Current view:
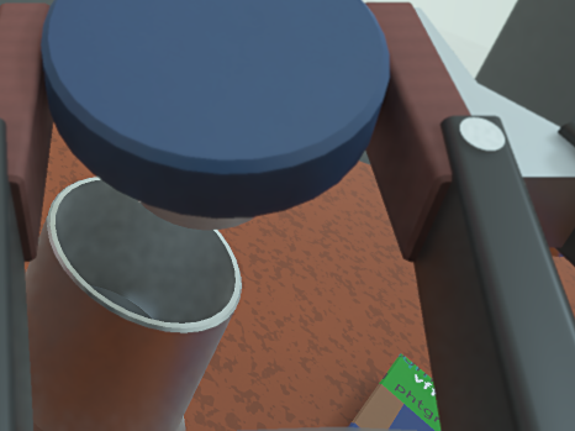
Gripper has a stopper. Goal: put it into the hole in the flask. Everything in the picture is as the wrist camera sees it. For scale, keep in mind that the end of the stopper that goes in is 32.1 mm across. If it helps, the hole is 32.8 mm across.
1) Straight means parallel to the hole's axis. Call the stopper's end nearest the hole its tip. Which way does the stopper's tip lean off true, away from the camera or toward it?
Away
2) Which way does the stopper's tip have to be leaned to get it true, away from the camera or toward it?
Toward
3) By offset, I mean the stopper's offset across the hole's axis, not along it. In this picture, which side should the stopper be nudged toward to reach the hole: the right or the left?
It should be nudged toward the left.
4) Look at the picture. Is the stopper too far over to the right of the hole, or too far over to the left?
right
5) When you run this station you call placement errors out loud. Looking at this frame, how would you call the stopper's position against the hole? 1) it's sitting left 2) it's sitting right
2
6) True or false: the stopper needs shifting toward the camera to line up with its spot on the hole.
False
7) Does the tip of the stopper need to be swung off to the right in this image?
No.
